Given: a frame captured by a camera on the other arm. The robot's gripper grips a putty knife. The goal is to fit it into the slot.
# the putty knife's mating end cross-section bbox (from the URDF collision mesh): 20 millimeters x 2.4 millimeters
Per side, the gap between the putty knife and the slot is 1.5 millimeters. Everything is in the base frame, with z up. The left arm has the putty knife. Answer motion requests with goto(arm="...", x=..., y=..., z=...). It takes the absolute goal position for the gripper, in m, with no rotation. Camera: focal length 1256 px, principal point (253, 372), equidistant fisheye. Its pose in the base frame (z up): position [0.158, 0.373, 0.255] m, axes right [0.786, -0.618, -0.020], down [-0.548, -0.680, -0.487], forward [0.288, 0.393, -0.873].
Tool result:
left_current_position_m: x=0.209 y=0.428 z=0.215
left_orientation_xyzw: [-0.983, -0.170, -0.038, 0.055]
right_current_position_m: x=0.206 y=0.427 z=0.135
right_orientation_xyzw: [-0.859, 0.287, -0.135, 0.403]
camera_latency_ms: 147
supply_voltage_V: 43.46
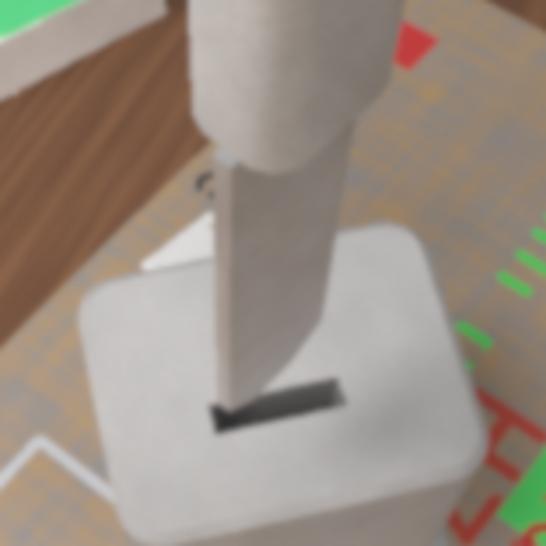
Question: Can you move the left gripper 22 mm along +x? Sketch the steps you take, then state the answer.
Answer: Now at x=0.209 y=0.428 z=0.215
Move by x=0.022 y=0.000 z=0.000
x: 0.209 + 0.022 = 0.231
y: 0.428 + 0.000 = 0.428
z: 0.215 + 0.000 = 0.215
So: goto(arm="left", x=0.231, y=0.428, z=0.215)
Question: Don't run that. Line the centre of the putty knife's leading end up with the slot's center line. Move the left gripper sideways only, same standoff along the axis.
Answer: goto(arm="left", x=0.214, y=0.431, z=0.216)
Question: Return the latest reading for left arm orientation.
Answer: [-0.983, -0.170, -0.038, 0.055]
